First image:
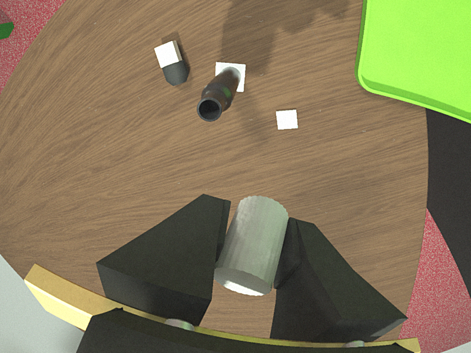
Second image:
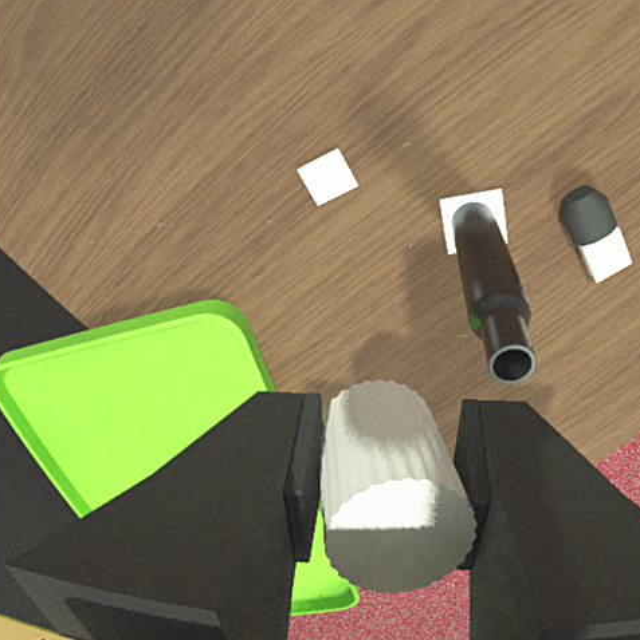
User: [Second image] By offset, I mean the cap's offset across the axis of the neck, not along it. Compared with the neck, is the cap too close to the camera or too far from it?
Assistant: Too close
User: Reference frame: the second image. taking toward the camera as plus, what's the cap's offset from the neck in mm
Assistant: +22.1 mm
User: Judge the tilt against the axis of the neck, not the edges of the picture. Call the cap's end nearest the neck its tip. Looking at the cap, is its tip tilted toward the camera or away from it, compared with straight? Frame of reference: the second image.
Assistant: away
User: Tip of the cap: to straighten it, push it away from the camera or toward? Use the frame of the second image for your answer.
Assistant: Toward
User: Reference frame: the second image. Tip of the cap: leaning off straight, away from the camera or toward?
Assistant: Away
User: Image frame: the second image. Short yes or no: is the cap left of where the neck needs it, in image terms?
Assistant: Yes
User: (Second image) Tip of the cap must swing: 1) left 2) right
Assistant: 2
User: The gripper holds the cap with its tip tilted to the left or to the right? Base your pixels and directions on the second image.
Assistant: The tip is tilted to the left.
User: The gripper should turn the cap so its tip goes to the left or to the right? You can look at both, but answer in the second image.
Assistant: So the tip goes to the right.
